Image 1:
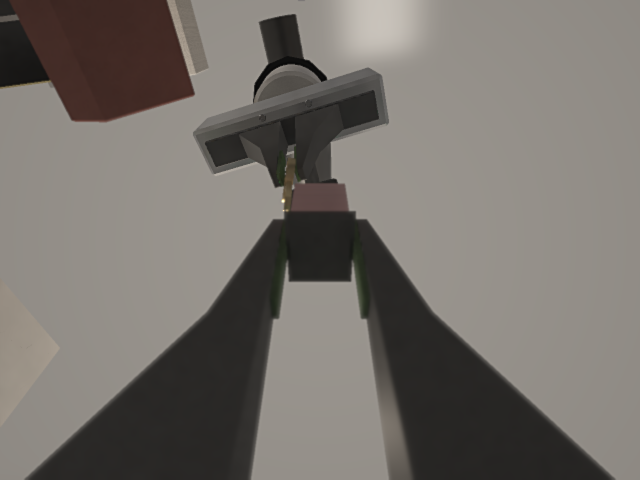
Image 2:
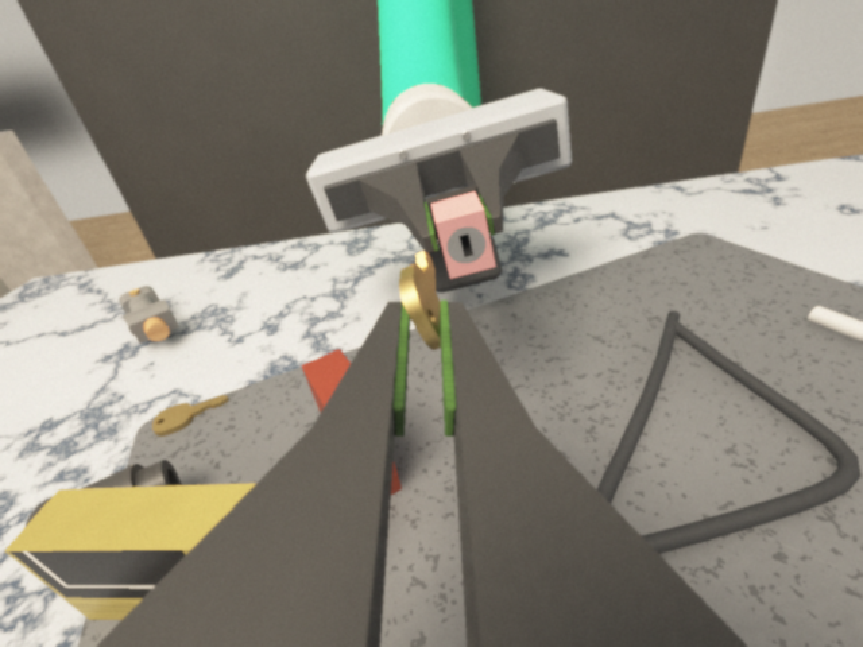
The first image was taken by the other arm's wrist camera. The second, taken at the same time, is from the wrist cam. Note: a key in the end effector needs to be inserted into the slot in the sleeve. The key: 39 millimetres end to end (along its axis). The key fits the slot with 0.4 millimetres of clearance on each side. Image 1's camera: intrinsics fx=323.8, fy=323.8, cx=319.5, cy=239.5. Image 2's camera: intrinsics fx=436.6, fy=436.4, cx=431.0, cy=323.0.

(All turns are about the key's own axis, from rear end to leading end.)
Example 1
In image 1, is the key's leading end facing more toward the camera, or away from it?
toward
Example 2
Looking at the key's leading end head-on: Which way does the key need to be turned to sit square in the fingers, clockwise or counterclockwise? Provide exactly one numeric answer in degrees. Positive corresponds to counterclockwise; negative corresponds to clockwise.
26.6
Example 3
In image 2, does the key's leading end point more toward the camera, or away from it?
away
